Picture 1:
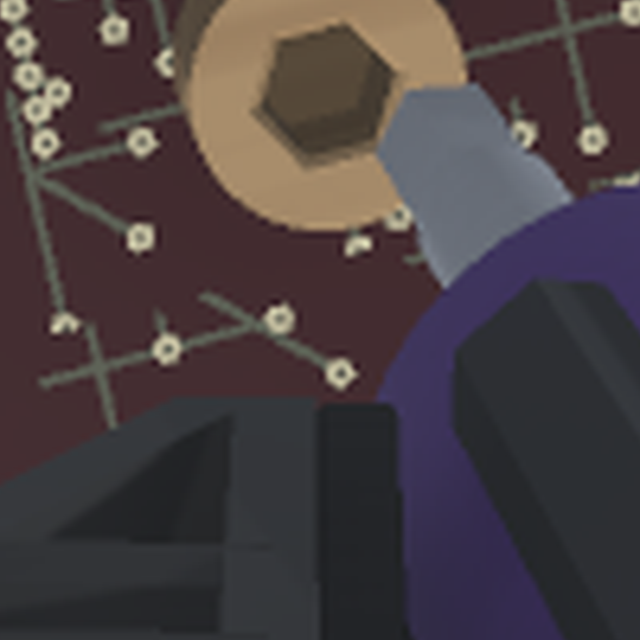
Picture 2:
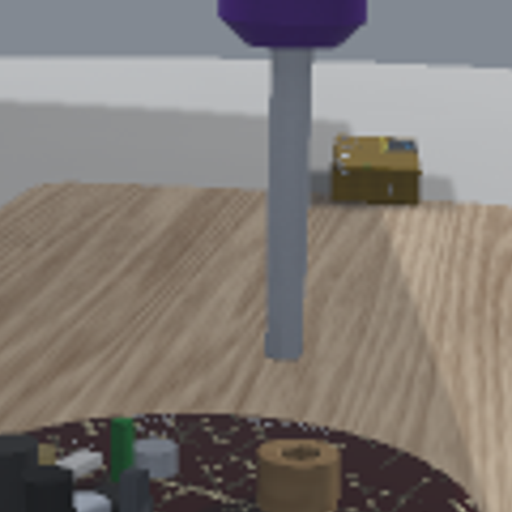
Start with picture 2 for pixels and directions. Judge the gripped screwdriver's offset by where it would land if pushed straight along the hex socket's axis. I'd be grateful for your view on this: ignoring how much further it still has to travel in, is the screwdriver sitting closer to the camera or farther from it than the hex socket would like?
farther
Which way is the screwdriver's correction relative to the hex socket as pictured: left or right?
Right
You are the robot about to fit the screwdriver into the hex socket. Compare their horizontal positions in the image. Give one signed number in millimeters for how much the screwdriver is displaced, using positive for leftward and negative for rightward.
+2.2 mm
